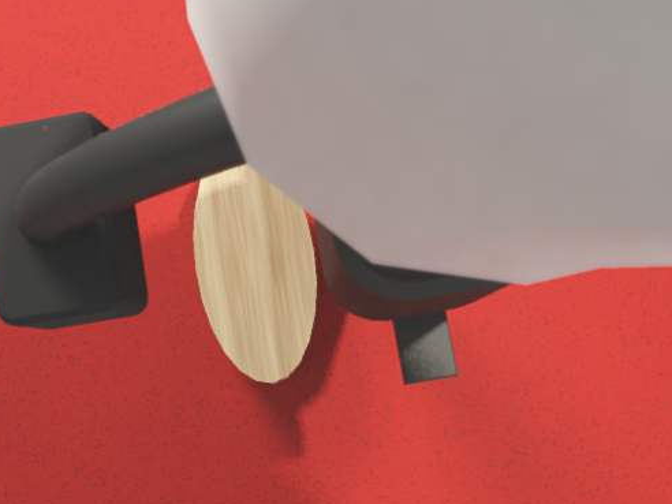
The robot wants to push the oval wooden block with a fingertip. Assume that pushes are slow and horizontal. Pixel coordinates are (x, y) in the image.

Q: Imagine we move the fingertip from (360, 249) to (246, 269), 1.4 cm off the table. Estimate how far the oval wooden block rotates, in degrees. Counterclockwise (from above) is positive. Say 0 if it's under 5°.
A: 0
